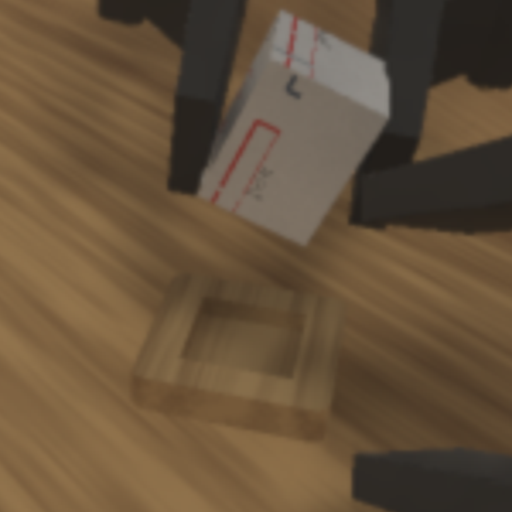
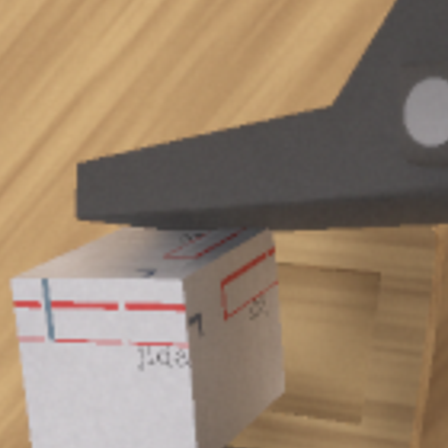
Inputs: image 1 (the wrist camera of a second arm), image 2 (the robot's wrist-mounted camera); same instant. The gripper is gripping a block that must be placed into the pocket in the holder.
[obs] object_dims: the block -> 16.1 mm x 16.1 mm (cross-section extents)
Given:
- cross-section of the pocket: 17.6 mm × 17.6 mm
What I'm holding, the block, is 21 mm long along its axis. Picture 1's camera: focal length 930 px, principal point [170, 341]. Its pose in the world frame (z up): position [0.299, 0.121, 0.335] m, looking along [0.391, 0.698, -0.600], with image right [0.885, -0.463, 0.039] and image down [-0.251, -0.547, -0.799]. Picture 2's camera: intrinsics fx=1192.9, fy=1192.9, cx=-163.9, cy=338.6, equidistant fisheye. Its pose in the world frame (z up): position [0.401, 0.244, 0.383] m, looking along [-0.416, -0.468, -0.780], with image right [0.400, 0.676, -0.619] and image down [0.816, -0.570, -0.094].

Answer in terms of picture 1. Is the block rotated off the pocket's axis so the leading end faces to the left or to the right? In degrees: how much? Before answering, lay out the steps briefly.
Leading end at [256, 190]
20 mm back along its center line: [328, 69]
If it were straight, that would be at [271, 49]
The difference has a component of 58.3 px to the right
At about 7.93 px/mm, that's 58.3 / 7.93 = 7.4 mm
Its tail end leans asin(7.4 / 20) = 22° that way, so its leading end points to the left
Final answer: 22° left

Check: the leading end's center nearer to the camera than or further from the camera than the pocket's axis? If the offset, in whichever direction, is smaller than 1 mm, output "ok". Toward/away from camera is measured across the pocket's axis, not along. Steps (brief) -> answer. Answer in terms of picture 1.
Picture 1: leading end at [256, 190], pocket at [245, 335]
Picture 2: leading end at [203, 307], pocket at [300, 339]
Let g be the gap along the axis, d the offset away from picture 1's camera, and s the offset to the right in picture 1
s ≈ -0.6 mm
In picture 1 it looks 20.3 mm out along the axis: 0.81 g + 0.59 d = 20.3
In picture 2 it looks 10.0 mm out along the axis: 0.29 g - 0.91 d - 0.3 s = 10.0
Solving: g = 26.7 mm, d = -2.3 mm
Final answer: Nearer

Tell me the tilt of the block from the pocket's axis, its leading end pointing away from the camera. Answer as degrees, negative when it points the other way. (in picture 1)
4

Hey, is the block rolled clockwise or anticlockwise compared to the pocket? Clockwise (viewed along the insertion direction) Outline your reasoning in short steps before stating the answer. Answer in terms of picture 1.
Across its leading end, its midline runs from [205, 166] to [307, 215]
Matched to the pocket, that would run from [206, 163] to [307, 217]
So it's rolled about 5° anticlockwise
Final answer: Anticlockwise
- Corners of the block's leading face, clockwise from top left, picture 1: [212, 139], [310, 186], [304, 246], [196, 195]
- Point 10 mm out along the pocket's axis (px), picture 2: [275, 330]
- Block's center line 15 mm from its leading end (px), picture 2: [136, 351]
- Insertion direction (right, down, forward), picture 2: [0.62, 0.09, 0.78]
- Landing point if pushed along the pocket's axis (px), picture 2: [282, 334]
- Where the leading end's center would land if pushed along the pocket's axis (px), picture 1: [240, 343]
